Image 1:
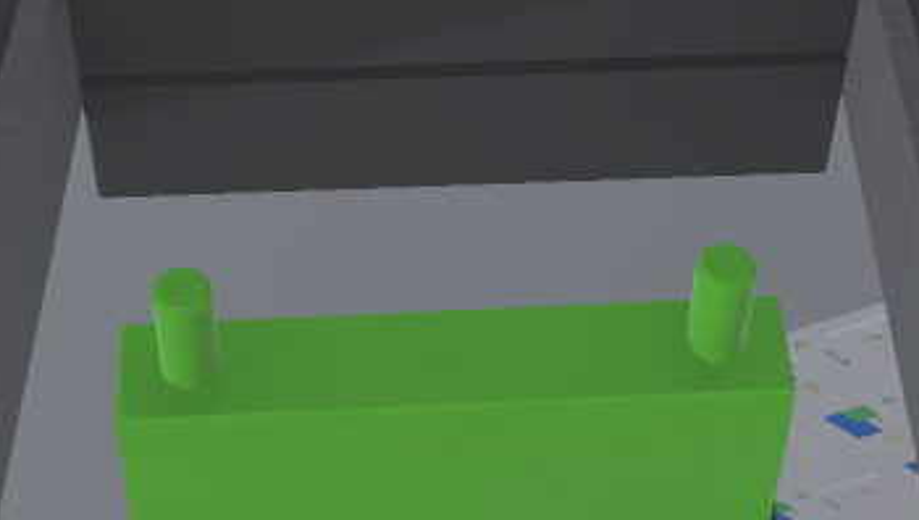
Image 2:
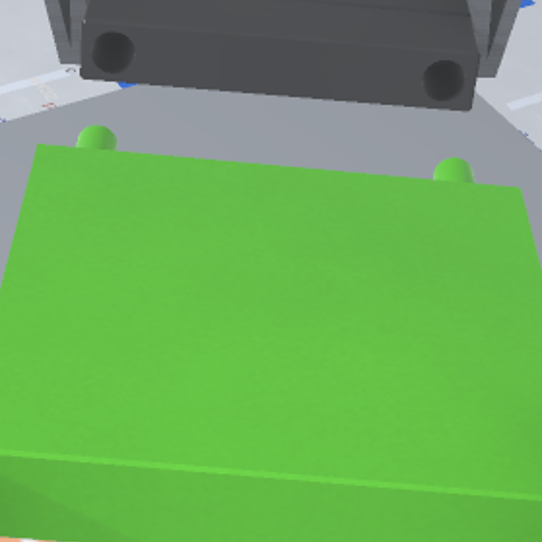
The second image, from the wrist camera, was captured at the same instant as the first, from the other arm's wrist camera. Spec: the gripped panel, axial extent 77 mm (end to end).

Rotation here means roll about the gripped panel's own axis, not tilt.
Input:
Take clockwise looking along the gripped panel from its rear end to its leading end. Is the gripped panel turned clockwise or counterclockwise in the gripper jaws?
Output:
clockwise
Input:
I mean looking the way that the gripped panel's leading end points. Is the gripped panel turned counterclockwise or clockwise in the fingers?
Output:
clockwise
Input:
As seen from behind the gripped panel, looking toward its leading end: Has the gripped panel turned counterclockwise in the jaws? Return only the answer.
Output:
no
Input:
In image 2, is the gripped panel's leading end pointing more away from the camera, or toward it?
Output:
away
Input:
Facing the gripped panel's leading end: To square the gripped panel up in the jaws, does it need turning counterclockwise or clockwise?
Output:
clockwise
